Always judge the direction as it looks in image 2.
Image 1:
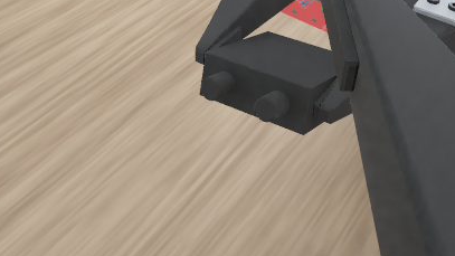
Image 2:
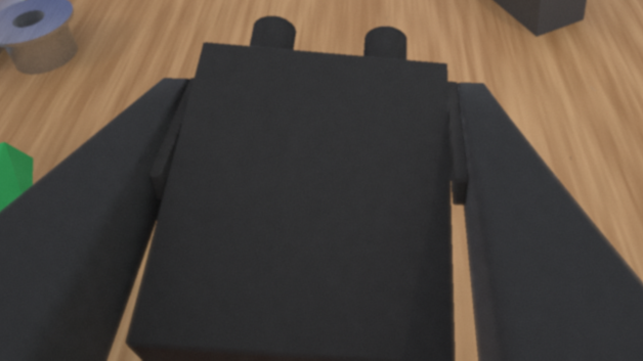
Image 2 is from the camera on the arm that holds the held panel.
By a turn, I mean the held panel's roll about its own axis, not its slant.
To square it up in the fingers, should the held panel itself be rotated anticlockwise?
yes
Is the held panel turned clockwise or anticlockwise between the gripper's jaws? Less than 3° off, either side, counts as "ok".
clockwise
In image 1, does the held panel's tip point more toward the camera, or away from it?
toward
